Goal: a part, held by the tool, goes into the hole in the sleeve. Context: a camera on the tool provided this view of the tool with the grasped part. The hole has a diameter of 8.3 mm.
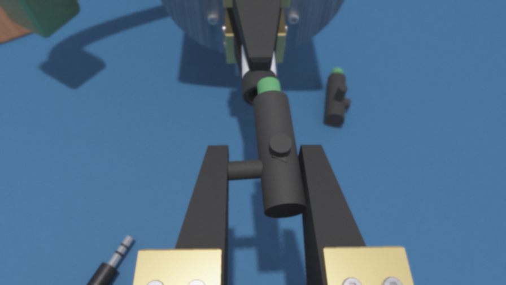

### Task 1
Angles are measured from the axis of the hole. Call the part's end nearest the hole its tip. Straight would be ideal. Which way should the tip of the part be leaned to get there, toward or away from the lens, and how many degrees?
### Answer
Away from the lens, 2°
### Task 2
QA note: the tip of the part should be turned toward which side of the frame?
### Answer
Right
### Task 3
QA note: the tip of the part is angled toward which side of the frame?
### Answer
Left
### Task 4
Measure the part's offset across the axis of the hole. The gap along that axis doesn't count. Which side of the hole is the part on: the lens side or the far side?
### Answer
the lens side
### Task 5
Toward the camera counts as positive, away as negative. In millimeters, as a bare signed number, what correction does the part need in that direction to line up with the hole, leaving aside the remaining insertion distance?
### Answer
-8
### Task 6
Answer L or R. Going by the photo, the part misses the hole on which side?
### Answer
R
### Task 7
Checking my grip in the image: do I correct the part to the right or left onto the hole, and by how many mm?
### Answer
Left, 3 mm
